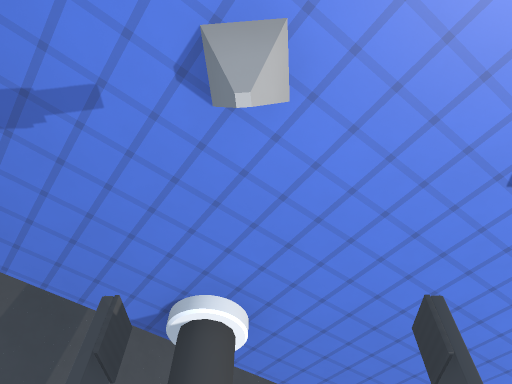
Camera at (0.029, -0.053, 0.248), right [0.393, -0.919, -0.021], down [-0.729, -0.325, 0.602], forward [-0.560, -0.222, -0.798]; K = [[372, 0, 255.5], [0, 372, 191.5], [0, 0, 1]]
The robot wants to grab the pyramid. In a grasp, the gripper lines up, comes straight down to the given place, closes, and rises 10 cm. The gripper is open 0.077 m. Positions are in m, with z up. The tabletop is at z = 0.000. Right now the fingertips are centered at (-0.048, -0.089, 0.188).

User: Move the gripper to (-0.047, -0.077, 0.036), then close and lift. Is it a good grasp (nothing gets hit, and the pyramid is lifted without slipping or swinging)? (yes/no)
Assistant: yes
